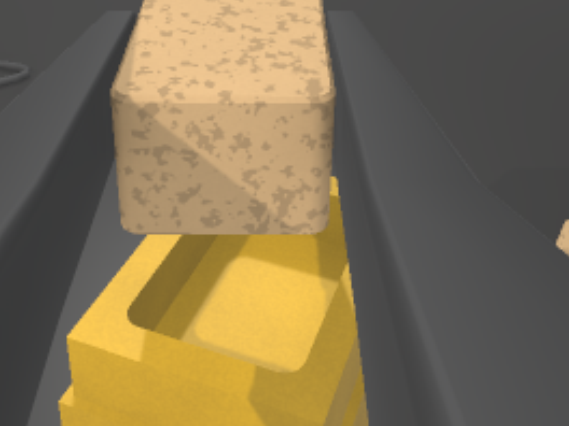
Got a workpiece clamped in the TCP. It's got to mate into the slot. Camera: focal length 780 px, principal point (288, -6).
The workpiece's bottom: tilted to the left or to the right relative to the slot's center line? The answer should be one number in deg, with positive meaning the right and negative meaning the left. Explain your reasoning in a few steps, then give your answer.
Bottom at (231, 150)
20 mm back along its center line: (230, 58)
If it were straight, that would be at (230, 58)
The difference has a component of 0.0 px to the right
At about 5.51 px/mm, that's 0.0 / 5.51 = 0.0 mm
Its upper end leans asin(0.0 / 20) = 0° that way
Answer: 0
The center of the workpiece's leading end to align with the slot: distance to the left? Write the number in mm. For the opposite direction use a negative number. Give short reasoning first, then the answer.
Bottom at (231, 150), slot at (258, 256)
Gap along the axis ≈ 26.2 mm
Pushed straight in, it lands at (232, 257)
Its miss has a component of 25.6 px to the left
Scale that way ≈ 4.87 px/mm
Offset = 25.6 / 4.87 = 5.3 mm
Answer: -5.3
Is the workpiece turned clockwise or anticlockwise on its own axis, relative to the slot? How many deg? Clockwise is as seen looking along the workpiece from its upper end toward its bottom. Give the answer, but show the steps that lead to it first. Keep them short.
Across its bottom, its midline runs from (144, 150) to (317, 150)
Matched to the slot, that would run from (155, 132) to (312, 169)
So it's rolled about 21° anticlockwise
Answer: 21 degrees anticlockwise
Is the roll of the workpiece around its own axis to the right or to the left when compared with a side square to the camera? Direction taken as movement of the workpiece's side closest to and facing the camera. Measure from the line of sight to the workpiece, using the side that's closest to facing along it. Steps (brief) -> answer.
Across its bottom, its midline runs from (144, 150) to (317, 150)
Square to the camera, that would run from (144, 152) to (316, 148)
So it's rolled about 3° to the left
Answer: left
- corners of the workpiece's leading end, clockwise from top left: (161, 87), (311, 88), (325, 234), (123, 234)
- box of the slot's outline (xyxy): [118, 169, 372, 378]
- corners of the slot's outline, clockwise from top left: (229, 169), (372, 204), (298, 378), (118, 320)
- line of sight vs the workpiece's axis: 55 degrees
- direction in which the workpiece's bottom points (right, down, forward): [-0.02, 0.92, 0.40]
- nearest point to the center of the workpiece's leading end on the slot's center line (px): (258, 150)
